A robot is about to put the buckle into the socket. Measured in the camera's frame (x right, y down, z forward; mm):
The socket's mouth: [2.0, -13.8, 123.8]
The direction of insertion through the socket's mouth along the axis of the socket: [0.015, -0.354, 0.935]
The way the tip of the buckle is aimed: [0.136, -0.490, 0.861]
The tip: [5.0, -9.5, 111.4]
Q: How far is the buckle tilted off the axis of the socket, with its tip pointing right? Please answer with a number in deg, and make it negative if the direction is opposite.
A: 7.0
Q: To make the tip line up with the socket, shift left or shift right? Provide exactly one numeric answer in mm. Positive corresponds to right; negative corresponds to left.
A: -3.2
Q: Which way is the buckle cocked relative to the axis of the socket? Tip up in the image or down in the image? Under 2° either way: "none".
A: up
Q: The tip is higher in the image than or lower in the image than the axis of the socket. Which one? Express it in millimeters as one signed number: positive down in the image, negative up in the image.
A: -0.4
